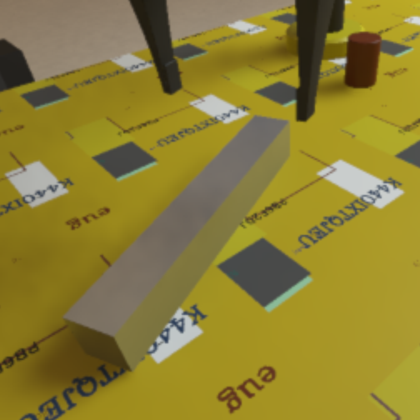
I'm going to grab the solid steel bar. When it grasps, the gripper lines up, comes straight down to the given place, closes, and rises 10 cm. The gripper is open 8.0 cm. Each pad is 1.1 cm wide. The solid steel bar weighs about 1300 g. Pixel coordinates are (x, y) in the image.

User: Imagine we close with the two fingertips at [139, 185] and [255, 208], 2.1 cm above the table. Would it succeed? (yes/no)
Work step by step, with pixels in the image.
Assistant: Way in: clear.
The fingers overlap it by 0.8 cm from their tips.
Width at the pads: 2.7 cm
Once gripped, the pads press on it head-on.
Weight: about 1300 g
Center of mass: [207, 214], 0.6 cm horizontally from the middle of where it's gripped
The pads can hold that.
Answer: yes
